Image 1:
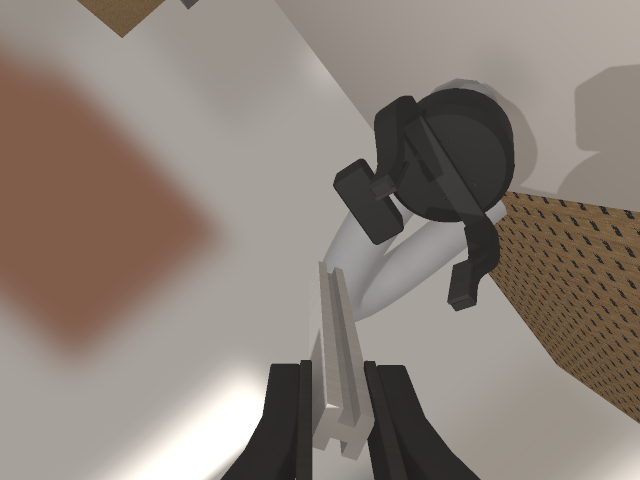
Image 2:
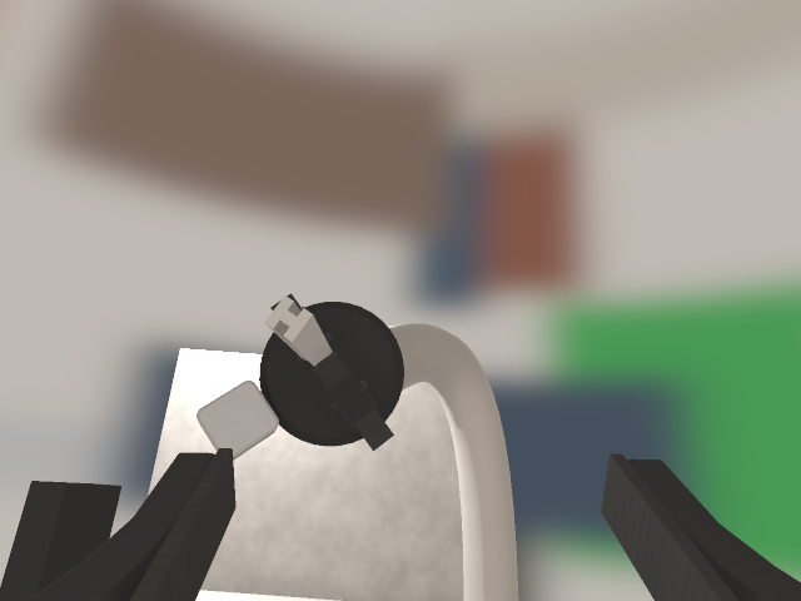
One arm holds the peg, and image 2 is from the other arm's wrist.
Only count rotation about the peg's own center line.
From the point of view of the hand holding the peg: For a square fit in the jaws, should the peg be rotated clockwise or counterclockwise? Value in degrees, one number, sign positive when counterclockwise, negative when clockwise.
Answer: 19.1

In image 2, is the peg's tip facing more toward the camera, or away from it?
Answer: Toward
